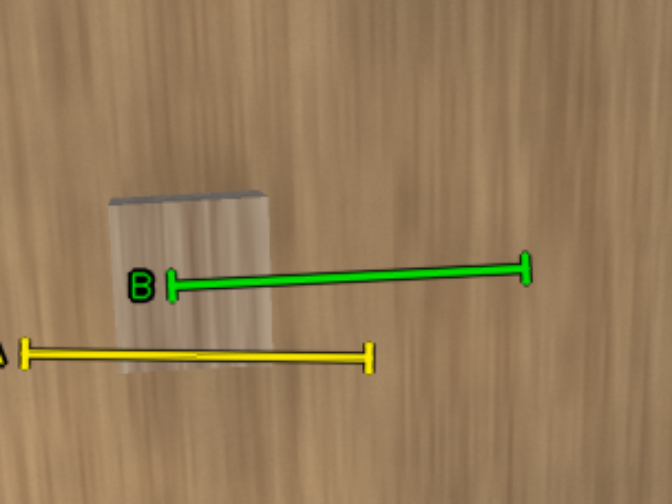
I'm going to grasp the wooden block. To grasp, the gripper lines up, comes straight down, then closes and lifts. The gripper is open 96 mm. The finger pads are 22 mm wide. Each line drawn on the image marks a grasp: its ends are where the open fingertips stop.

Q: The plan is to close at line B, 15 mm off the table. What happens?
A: A finger hits the wooden block on the way in.
